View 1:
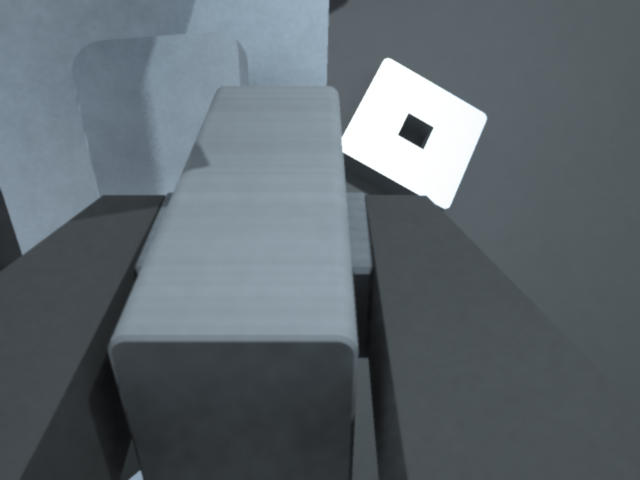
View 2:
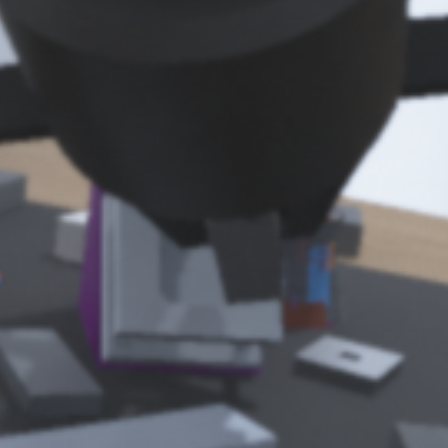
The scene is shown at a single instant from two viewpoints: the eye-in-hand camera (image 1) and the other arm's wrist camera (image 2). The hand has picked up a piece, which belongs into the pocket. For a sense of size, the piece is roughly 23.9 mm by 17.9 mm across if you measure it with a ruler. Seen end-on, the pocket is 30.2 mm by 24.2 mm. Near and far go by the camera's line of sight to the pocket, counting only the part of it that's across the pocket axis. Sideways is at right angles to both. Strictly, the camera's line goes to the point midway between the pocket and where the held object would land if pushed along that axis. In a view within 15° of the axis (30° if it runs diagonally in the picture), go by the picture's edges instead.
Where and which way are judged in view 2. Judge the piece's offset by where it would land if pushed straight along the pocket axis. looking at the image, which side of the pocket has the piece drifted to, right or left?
right
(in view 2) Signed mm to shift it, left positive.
15.2 mm
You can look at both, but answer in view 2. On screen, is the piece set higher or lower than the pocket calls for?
lower
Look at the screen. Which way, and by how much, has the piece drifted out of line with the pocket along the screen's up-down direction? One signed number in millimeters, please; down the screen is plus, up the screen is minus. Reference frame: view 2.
+3.2 mm
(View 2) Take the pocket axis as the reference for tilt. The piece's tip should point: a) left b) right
a
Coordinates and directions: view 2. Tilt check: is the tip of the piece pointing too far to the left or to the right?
right
